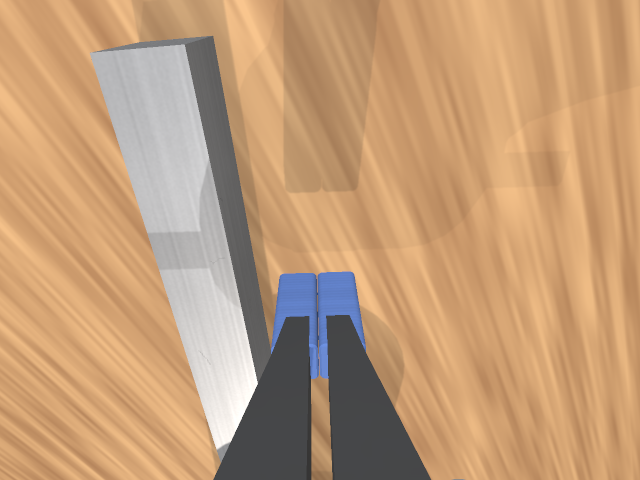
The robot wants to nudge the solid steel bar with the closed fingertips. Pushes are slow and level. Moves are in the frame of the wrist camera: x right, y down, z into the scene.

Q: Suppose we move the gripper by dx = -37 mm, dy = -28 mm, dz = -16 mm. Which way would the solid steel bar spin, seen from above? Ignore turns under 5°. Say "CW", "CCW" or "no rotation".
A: CCW
